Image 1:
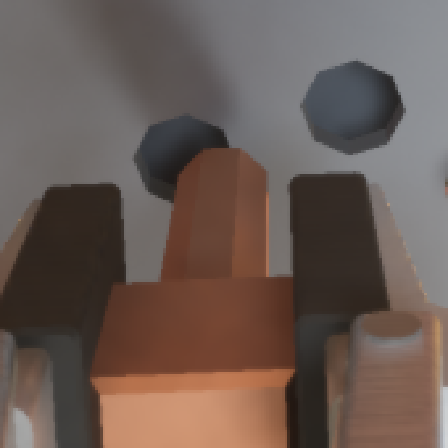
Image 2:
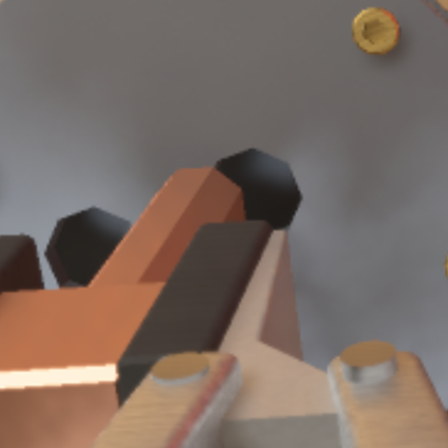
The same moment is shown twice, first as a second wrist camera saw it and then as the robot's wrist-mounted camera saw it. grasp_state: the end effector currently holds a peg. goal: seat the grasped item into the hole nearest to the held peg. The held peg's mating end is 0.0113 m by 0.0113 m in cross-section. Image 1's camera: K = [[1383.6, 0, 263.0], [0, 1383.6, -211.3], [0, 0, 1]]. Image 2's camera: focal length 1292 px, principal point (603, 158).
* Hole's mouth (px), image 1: (185, 161)
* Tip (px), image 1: (223, 190)
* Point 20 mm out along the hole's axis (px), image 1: (171, 247)
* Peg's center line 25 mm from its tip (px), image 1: (215, 277)
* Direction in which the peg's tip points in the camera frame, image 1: [0.01, -0.09, 1.00]
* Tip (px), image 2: (201, 207)
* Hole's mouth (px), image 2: (252, 196)
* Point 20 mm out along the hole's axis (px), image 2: (224, 227)
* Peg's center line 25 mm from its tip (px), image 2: (152, 285)
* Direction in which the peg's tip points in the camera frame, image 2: [-0.07, -0.32, 0.94]
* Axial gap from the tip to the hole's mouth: 7.3 mm
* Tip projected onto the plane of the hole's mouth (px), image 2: (212, 197)
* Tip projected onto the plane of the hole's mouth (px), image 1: (226, 161)
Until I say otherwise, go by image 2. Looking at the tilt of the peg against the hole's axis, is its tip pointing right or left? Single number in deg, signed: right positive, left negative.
1
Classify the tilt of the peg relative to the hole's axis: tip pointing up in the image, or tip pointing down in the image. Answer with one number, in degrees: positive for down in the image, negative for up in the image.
-9
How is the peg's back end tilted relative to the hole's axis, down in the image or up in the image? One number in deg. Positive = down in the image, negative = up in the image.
9
